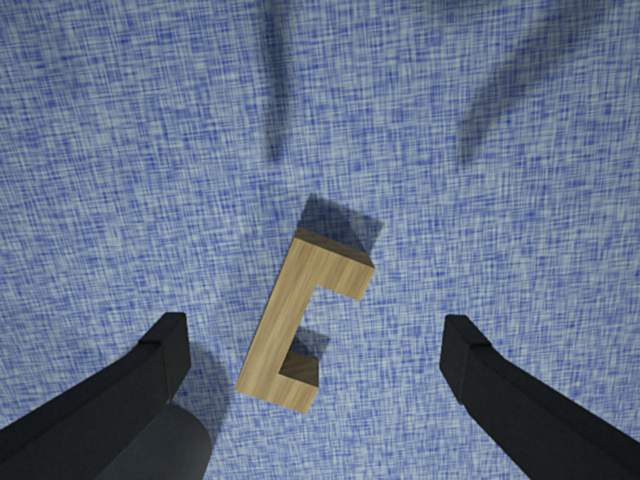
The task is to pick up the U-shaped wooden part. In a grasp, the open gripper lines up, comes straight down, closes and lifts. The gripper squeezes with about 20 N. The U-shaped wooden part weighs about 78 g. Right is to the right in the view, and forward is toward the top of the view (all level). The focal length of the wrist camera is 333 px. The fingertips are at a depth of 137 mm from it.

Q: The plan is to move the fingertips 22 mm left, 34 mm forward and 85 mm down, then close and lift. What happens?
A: A finger catches its edge, and pushes it aside.

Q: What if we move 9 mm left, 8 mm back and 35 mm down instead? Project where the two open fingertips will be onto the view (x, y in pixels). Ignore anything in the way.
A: (198, 316) and (398, 318)

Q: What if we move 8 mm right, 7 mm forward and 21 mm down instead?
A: (221, 301) and (442, 303)
